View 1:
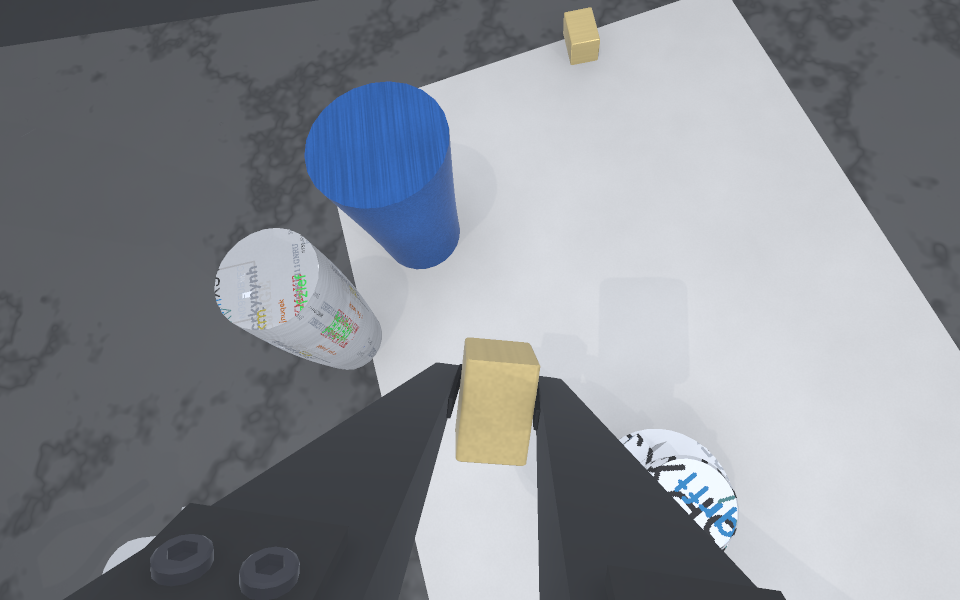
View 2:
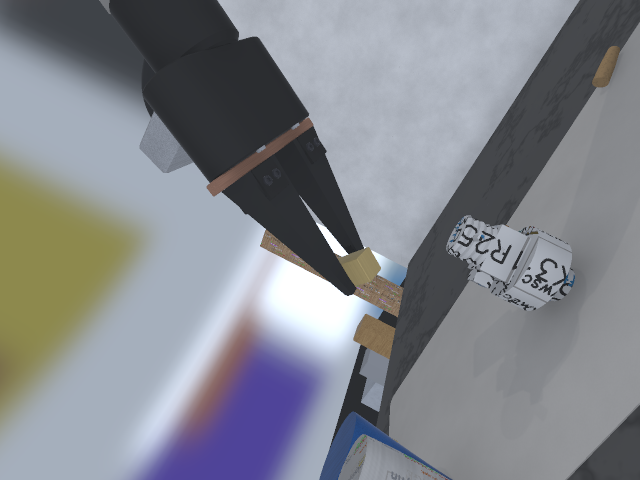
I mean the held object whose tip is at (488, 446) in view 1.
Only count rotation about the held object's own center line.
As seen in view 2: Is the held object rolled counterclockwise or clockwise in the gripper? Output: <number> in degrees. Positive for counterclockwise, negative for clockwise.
-8

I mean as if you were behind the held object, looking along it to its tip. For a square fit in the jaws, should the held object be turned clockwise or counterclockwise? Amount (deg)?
clockwise, 8°

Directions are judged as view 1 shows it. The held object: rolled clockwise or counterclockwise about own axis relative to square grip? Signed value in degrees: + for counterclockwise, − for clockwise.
+8

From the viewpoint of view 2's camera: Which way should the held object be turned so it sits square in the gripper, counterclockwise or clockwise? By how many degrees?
counterclockwise, 8°

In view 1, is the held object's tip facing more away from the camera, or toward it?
away
